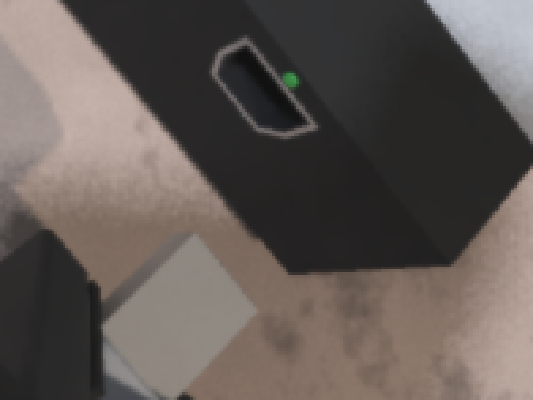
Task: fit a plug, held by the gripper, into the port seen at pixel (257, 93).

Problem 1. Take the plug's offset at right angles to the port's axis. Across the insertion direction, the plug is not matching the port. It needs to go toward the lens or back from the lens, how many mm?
Toward the lens, 3.6 mm.
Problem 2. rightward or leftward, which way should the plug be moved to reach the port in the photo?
leftward
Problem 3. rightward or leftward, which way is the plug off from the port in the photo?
rightward
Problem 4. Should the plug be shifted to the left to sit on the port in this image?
Yes
